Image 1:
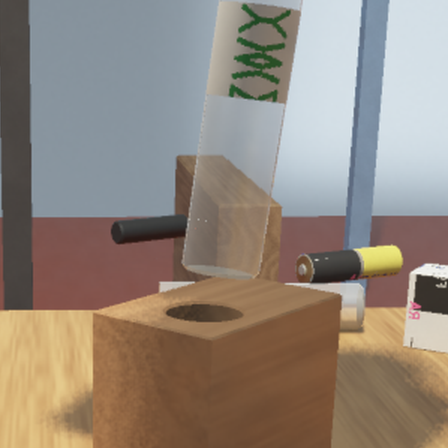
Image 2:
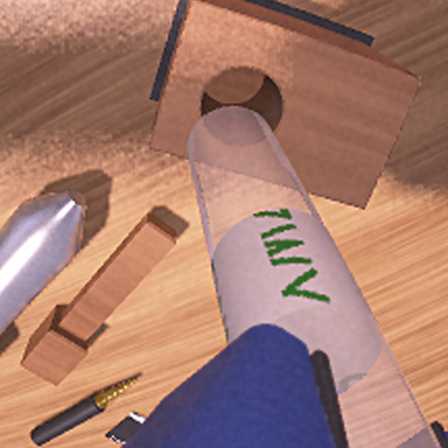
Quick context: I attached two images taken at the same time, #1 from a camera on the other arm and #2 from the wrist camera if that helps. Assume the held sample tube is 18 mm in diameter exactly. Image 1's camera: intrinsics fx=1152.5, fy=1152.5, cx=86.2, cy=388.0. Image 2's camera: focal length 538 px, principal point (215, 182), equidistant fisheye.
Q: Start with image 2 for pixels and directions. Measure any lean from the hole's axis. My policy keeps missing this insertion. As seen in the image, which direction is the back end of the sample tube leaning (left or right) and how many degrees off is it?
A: Right, 5 degrees
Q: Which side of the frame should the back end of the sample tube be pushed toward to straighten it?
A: Left
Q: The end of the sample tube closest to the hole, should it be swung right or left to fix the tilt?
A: It should be swung right.
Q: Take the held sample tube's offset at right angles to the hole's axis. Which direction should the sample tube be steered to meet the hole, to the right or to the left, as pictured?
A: It should be steered to the right.
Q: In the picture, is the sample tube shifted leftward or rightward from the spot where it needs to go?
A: It's shifted leftward.
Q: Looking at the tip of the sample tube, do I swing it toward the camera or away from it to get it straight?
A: Away
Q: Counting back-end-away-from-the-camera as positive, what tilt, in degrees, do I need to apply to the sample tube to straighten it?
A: -6 degrees
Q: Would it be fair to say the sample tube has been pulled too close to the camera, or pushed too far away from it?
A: pushed
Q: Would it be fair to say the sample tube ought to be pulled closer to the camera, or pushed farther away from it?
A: pulled
